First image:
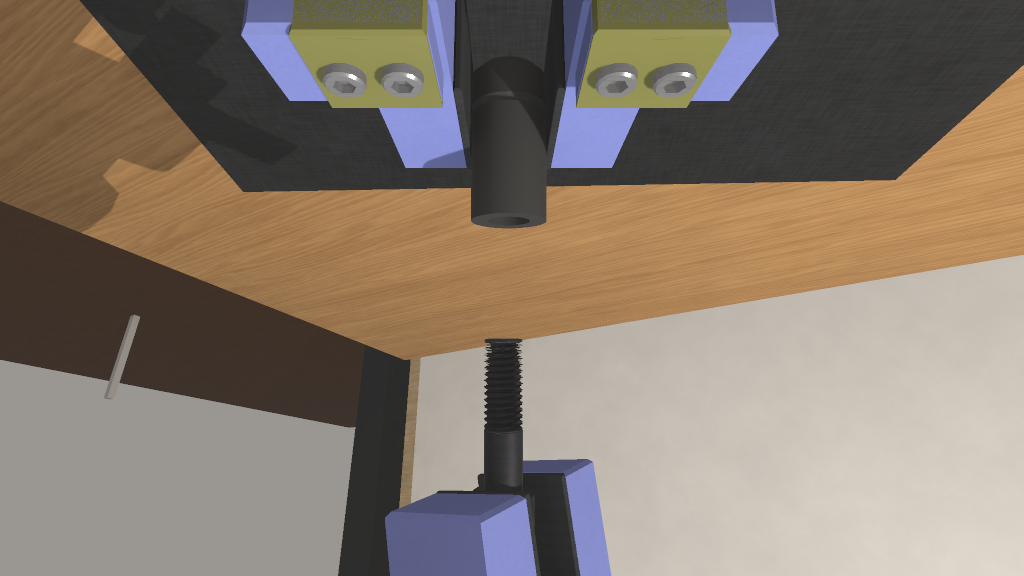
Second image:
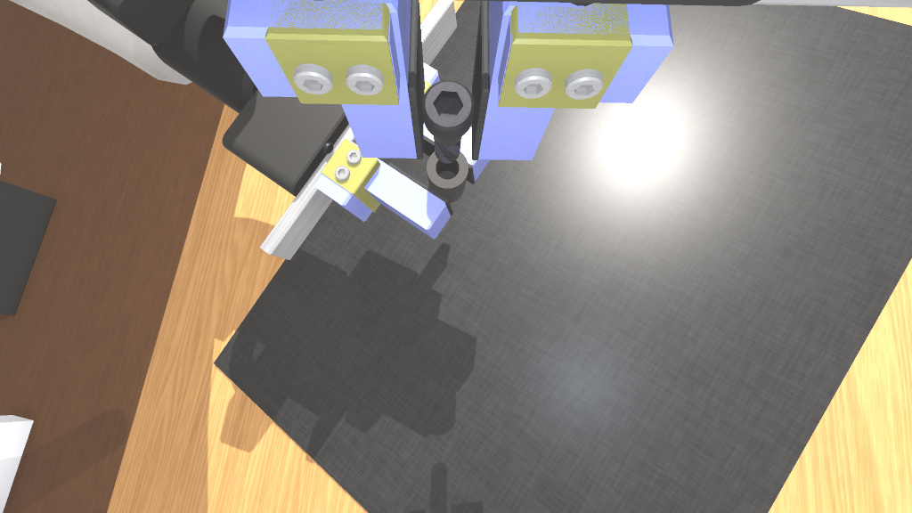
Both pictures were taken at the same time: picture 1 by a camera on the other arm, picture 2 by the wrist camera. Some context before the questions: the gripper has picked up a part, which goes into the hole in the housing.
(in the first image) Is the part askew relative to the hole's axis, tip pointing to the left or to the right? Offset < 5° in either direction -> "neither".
neither

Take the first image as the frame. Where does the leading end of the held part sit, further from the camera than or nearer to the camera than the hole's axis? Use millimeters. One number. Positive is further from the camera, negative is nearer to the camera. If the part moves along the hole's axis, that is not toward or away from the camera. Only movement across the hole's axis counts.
1

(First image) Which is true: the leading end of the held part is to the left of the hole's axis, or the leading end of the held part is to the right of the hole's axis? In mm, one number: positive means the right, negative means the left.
-1

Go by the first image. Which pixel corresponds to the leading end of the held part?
(503,338)

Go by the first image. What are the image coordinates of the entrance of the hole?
(508,221)

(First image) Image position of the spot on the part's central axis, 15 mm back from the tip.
(503,414)

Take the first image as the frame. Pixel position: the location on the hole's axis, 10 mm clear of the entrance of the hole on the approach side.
(508,269)

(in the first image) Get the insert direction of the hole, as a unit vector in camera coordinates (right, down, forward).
[0.00, -1.00, 0.07]

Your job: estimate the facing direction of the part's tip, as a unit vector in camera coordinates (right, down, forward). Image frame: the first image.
[0.00, -1.00, 0.07]

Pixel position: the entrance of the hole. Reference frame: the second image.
(447,167)

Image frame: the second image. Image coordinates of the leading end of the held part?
(447,151)

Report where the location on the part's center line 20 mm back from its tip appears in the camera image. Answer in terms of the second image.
(447,130)

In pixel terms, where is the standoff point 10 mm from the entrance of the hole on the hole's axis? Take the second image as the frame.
(447,160)

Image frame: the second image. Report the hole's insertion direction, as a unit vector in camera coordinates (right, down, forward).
[-0.02, 0.06, 1.00]

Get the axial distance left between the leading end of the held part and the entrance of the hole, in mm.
24

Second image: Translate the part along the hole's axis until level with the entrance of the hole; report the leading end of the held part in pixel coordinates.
(446,170)

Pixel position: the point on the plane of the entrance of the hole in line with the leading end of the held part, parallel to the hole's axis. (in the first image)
(503,221)
